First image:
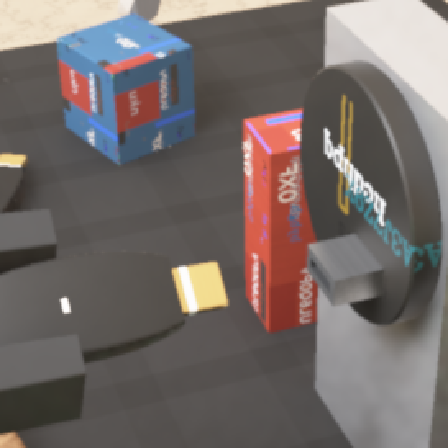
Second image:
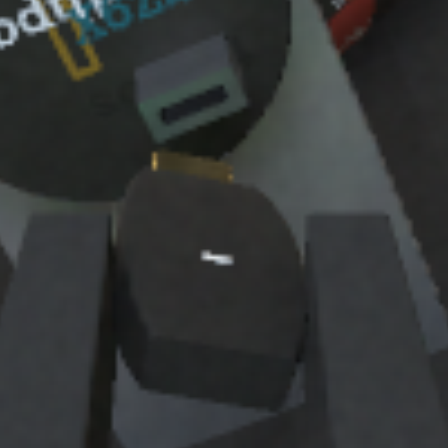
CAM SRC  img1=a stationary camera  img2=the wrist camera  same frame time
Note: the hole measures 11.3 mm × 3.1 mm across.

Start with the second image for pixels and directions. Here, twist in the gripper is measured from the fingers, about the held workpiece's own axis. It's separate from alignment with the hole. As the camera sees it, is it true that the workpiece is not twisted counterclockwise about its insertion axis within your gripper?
Yes
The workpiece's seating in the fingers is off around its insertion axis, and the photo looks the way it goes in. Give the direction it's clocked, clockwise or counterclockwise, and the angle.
clockwise, 13°
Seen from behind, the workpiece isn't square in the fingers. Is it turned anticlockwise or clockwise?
clockwise
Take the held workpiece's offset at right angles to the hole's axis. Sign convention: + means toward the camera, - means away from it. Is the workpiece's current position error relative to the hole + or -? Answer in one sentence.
The error is +.
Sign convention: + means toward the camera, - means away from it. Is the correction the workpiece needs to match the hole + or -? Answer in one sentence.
The correction is -.
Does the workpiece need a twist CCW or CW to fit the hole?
It needs a 37° twist CCW.
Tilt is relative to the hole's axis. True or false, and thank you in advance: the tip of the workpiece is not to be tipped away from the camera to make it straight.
True
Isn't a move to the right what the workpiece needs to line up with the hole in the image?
Yes
